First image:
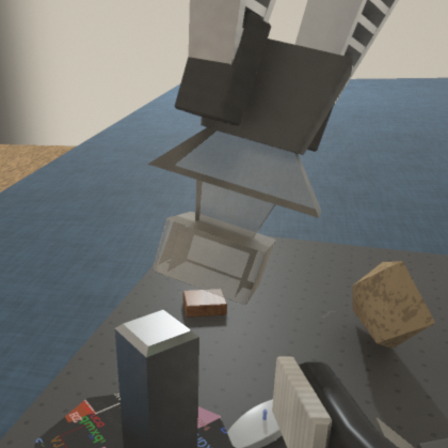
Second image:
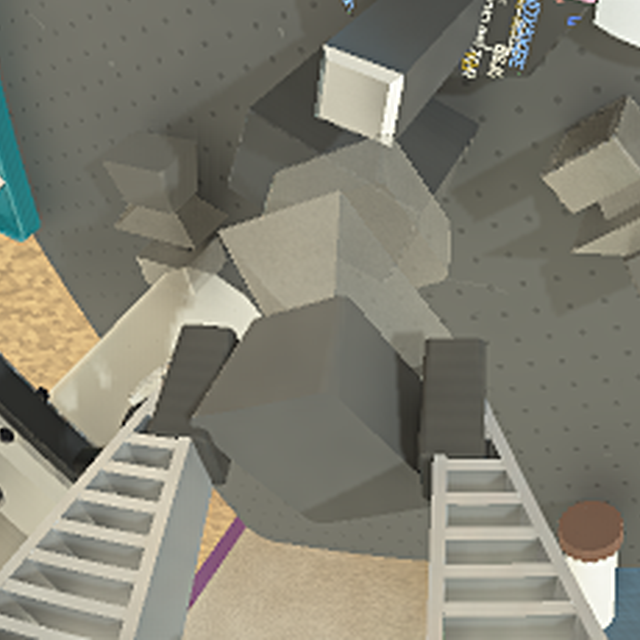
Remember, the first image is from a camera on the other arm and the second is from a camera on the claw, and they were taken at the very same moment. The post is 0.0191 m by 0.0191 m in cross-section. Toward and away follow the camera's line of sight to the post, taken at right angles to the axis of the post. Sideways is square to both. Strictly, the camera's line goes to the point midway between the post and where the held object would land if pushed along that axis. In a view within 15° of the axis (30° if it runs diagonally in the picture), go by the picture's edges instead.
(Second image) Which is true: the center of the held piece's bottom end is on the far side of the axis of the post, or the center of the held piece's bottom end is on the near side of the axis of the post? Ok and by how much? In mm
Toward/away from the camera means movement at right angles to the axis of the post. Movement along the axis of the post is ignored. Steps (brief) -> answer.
The second image: leading end at (362, 200), post at (353, 101)
The first image: leading end at (208, 278), post at (156, 327)
Let g be the gap along the axis, d the offset away from the second image's camera, and s the offset to the right in the second image
s ≈ 15.1 mm
In the second image it looks 13.3 mm out along the axis: 0.64 g + 0.77 d - 0.05 s = 13.3
In the first image it looks 13.6 mm out along the axis: 0.85 g - 0.53 d + 0.06 s = 13.6
Solving: g = 17.3 mm, d = 3.8 mm
Answer: 3.8 mm to the far side
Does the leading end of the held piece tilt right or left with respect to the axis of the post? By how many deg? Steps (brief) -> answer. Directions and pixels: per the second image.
Leading end at (362, 200)
50 mm back along its center line: (330, 405)
If it were straight, that would be at (229, 367)
The difference has a component of 99.7 px right
At about 6.34 px/mm, that's 99.7 / 6.34 = 15.7 mm
Its rear end leans asin(15.7 / 50) = 18° that way, so its leading end points left
Answer: 18° left
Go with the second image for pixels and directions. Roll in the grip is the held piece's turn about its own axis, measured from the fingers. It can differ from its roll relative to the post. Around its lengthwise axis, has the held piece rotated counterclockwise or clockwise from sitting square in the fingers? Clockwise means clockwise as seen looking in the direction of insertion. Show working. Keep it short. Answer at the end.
Across its leading end, its midline runs from (306, 219) to (422, 179)
Square in the fingers, that would run from (296, 198) to (430, 202)
So it's rolled about 25° counterclockwise
Answer: counterclockwise
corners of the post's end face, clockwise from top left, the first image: (122, 323), (163, 309), (190, 330), (148, 346)
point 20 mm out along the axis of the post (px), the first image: (154, 268)
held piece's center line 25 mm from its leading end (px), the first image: (236, 193)
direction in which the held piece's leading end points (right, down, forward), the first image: [-0.26, 0.91, 0.31]
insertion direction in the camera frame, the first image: [0.04, 0.88, 0.47]
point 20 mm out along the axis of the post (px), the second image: (308, 146)
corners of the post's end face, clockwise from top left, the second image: (326, 59), (390, 84), (379, 141), (319, 116)
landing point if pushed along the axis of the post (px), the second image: (397, 157)
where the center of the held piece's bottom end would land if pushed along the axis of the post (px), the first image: (207, 329)
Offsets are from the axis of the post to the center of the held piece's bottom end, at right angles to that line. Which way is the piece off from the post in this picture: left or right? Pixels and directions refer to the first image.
right
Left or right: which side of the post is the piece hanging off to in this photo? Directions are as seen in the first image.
right
